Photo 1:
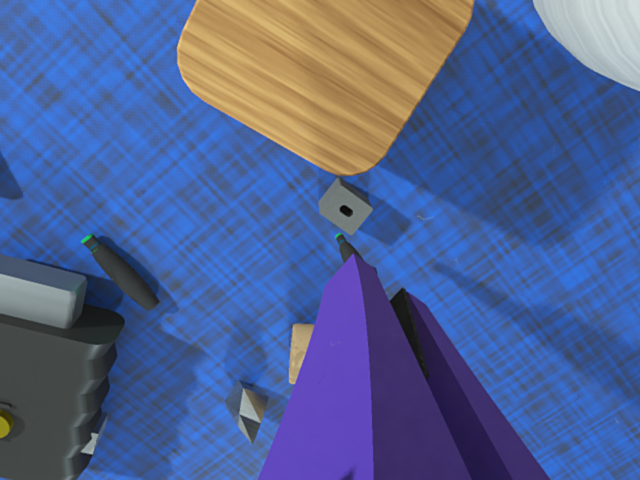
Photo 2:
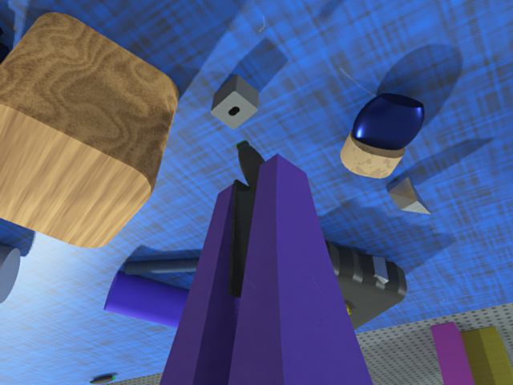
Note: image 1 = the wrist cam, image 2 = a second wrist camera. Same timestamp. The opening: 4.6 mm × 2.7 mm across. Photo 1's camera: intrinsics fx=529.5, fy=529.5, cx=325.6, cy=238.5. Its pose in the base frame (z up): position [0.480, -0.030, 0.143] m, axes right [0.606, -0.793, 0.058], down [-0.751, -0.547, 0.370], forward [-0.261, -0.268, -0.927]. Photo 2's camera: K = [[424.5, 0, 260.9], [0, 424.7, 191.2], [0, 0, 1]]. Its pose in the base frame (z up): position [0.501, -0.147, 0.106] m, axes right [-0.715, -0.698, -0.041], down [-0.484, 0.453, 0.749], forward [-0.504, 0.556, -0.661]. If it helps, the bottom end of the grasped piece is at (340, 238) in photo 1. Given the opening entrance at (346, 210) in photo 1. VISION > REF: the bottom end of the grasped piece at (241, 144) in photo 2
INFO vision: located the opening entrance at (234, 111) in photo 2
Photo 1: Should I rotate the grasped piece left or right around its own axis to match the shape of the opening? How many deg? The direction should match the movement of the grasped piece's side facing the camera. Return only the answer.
Left, 27°
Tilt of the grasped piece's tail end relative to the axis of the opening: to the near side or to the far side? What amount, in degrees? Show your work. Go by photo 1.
Tip at (340, 238)
10 mm back along its center line: (352, 260)
If it were straight, that would be at (343, 252)
The difference has a component of 11.7 px to the far side
At about 3.41 px/mm, that's 11.7 / 3.41 = 3.4 mm
Its tail end leans asin(3.4 / 10) = 20° that way, so its tip points to the near side
Answer: Far side, 20°
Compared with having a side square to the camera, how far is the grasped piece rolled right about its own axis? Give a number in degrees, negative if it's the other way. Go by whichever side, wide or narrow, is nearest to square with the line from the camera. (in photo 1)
1
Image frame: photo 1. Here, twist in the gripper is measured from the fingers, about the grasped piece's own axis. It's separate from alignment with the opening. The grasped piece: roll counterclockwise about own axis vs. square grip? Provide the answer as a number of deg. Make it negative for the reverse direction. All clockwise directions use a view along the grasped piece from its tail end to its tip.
-28
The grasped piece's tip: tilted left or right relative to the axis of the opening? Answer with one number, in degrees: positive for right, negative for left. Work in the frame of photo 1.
-11
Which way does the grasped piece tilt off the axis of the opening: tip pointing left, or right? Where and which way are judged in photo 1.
Left
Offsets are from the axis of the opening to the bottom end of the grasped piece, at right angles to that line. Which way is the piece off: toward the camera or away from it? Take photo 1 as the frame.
Away from the camera, 3.0 mm.
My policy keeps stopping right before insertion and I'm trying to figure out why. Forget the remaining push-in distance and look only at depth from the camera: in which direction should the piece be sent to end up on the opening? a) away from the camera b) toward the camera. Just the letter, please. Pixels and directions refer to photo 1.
b
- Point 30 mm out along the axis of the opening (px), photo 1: (357, 249)
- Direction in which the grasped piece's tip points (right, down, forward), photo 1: [-0.32, -0.60, 0.73]
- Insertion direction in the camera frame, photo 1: [-0.06, -0.37, 0.93]
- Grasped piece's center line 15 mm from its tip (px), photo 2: (254, 167)
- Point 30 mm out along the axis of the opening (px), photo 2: (225, 175)
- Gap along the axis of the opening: 12.8 mm
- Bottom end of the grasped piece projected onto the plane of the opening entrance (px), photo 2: (244, 119)
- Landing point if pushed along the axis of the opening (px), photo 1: (336, 223)
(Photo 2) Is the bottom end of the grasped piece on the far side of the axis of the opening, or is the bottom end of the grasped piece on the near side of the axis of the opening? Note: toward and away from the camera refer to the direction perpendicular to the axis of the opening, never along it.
Far side
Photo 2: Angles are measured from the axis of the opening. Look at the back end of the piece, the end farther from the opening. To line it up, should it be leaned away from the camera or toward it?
Away
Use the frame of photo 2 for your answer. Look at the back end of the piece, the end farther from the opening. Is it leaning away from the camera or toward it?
Toward it
